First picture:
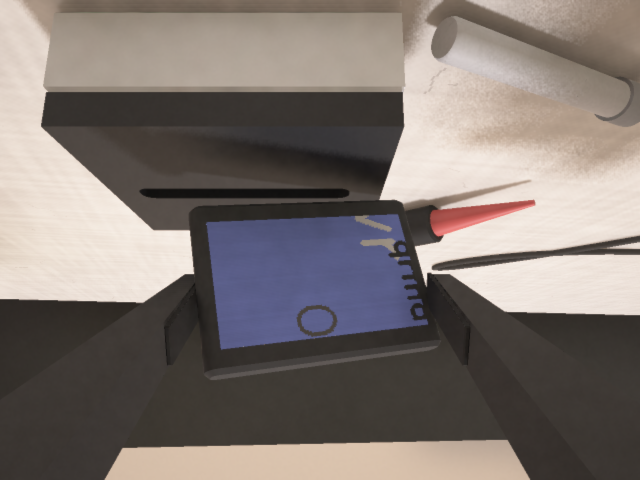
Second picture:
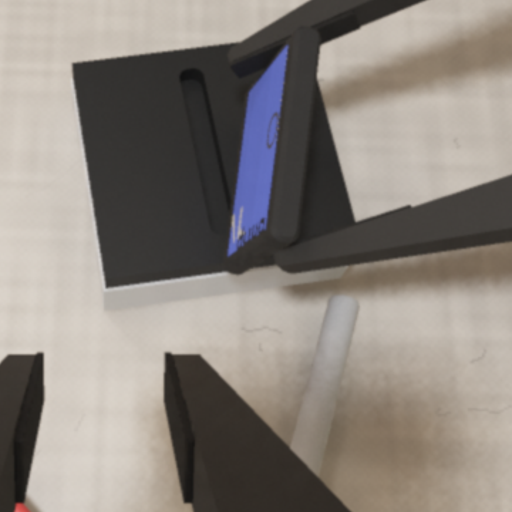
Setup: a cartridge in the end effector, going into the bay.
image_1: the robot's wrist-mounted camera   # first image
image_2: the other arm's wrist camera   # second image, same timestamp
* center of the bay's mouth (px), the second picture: (206, 148)
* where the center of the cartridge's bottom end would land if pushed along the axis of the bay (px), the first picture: (301, 183)
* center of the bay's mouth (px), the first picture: (245, 193)
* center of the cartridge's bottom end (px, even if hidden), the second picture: (244, 181)
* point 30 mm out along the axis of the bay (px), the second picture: (219, 91)
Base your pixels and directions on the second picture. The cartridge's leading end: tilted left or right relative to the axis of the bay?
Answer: left
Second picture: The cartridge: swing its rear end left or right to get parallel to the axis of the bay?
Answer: left
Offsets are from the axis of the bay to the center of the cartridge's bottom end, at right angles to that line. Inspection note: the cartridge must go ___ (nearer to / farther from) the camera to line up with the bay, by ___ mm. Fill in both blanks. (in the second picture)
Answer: Farther from, 11.0 mm
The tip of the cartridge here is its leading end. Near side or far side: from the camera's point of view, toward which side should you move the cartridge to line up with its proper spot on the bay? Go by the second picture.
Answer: Far side
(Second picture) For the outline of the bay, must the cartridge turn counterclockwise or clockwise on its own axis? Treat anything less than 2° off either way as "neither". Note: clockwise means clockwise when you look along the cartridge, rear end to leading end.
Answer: counterclockwise
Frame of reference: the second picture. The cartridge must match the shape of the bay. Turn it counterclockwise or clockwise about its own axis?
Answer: counterclockwise
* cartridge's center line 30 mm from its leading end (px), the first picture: (323, 320)
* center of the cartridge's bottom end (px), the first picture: (301, 207)
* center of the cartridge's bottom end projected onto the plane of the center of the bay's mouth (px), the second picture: (241, 191)
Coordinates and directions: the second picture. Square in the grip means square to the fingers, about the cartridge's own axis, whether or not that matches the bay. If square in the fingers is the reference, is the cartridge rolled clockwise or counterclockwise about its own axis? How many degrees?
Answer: clockwise, 16°
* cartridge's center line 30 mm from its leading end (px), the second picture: (283, 144)
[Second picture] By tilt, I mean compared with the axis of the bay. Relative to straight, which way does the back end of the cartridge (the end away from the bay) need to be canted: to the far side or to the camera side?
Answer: Far side
